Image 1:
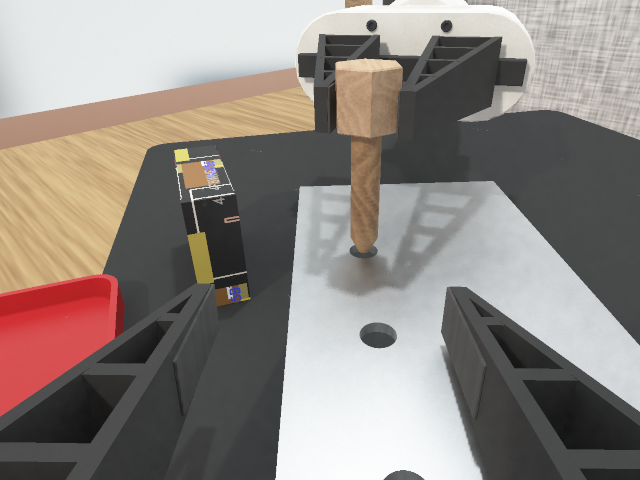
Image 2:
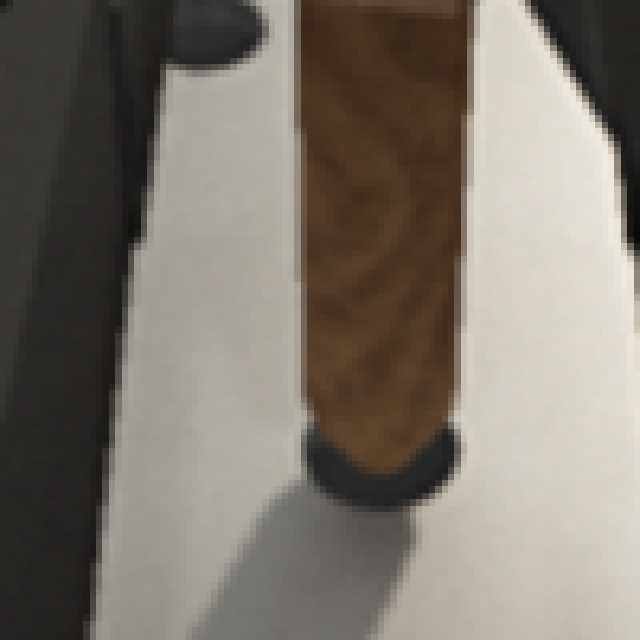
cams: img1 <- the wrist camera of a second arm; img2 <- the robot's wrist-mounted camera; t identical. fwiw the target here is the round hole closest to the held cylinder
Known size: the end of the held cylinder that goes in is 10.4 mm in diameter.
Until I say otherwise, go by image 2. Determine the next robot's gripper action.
It's lined up and straight, so push it straight in.
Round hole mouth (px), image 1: (363, 250)
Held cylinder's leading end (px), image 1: (363, 250)
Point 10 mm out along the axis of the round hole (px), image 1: (363, 228)
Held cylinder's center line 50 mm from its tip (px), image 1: (366, 122)
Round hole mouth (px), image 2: (381, 449)
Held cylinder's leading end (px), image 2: (379, 448)
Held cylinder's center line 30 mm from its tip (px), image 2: (383, 134)
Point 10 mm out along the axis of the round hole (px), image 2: (382, 355)
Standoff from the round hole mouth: 0 mm
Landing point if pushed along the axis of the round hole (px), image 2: (379, 450)
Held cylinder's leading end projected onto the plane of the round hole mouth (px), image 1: (363, 250)
